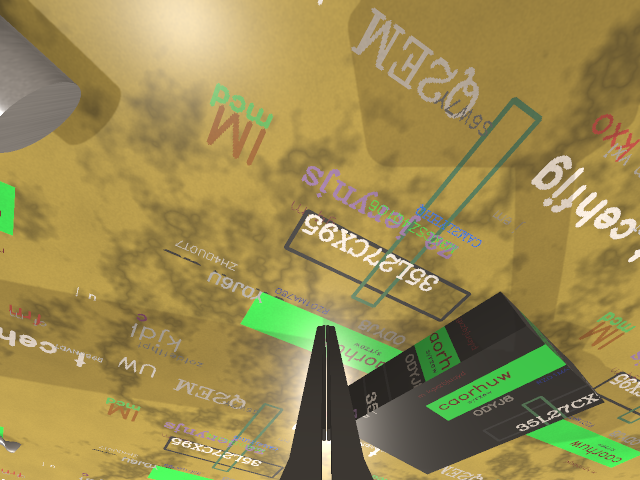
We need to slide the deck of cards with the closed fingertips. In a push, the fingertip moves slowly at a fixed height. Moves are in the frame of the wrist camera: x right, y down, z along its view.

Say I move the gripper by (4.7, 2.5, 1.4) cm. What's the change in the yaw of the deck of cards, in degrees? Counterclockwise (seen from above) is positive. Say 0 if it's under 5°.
0

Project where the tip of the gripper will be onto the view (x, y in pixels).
(432, 378)

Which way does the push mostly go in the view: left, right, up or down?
right

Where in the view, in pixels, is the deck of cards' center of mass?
(458, 396)

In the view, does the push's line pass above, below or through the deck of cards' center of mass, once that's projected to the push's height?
Through it

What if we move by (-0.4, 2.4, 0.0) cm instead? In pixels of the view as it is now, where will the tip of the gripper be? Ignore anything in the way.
(315, 392)
